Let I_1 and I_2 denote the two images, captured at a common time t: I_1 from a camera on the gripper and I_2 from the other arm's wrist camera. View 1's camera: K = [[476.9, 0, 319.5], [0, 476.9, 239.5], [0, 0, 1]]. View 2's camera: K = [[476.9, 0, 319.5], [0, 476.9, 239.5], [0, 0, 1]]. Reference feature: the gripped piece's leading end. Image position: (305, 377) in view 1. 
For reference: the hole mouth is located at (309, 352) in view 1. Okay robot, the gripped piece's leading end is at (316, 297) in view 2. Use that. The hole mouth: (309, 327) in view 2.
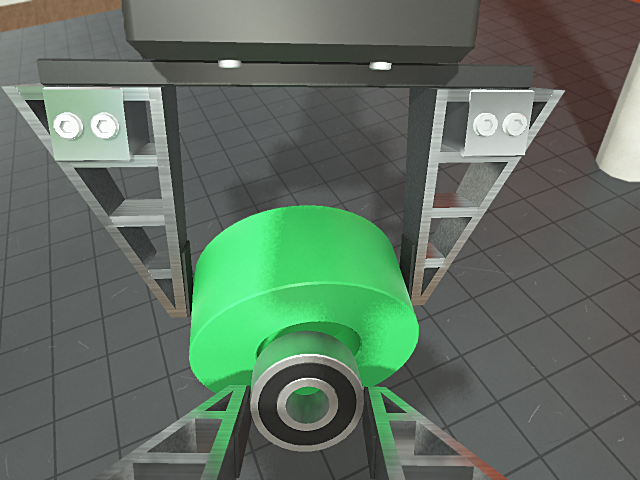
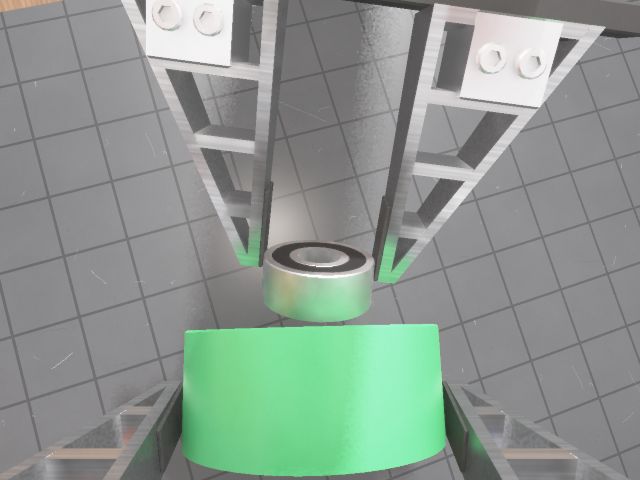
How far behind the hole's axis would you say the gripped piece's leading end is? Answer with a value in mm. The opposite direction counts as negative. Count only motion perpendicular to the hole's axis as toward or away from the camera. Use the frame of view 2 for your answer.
-0.3
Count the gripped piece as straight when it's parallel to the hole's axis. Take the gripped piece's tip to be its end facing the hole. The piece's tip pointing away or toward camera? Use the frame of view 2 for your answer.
away
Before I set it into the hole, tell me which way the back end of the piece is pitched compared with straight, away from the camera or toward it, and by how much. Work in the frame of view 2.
Toward the camera by 27.7°
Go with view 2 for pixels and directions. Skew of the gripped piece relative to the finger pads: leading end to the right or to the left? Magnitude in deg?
3.9° right
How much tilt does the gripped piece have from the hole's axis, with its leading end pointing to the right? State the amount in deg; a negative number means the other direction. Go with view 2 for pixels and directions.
-4.3
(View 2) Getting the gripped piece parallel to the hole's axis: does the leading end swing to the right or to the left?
right
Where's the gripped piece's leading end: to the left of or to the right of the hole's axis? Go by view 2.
right
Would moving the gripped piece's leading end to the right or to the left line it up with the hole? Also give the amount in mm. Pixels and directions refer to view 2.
2.0 mm left
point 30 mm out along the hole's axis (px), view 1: (324, 463)
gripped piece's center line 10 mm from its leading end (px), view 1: (307, 401)
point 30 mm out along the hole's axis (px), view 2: (307, 215)
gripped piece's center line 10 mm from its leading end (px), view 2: (318, 261)
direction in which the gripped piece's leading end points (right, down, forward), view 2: [-0.06, 0.96, 0.29]
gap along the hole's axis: 7.8 mm
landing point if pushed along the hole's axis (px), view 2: (317, 327)
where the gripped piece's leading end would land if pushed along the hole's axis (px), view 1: (302, 352)
